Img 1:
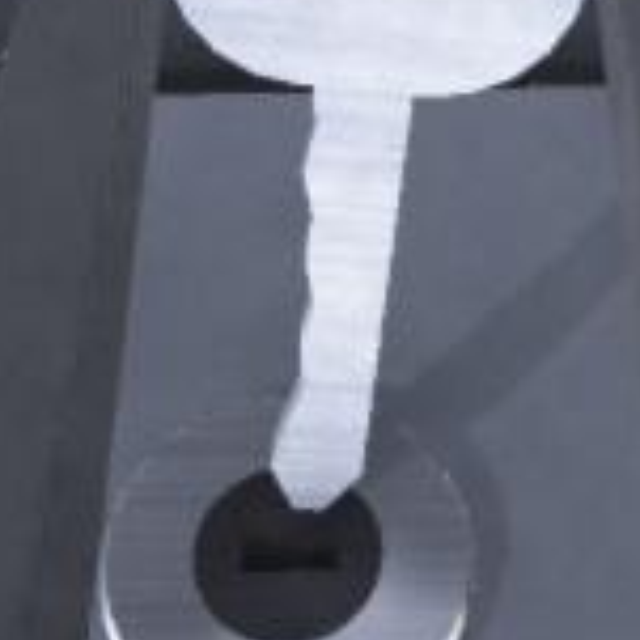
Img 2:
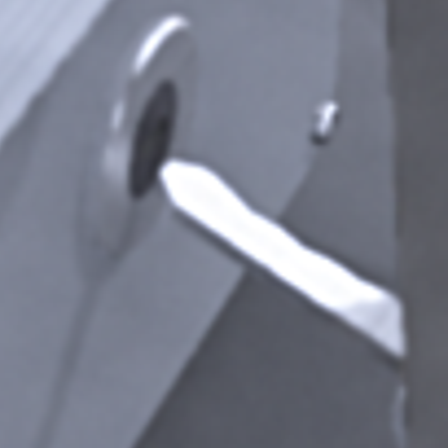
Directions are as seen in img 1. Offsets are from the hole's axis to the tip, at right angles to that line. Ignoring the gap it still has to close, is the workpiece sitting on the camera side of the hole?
No

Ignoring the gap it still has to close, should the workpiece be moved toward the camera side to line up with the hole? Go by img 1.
Yes

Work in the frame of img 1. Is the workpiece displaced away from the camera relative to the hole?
Yes

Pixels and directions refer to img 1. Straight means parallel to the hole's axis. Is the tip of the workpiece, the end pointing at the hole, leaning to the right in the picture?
No

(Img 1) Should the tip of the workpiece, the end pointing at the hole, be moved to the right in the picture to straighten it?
Yes

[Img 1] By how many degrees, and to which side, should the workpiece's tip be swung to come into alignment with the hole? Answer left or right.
8.1 degrees, right

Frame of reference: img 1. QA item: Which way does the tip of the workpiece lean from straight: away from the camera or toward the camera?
The tip leans 17.7° toward the camera.

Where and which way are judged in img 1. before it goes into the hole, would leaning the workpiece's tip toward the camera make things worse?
yes

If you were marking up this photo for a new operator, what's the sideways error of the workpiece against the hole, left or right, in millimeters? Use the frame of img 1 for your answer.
Right, 1 mm

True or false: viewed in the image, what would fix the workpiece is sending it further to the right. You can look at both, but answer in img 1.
False

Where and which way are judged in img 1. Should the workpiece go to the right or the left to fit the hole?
It should go to the left.
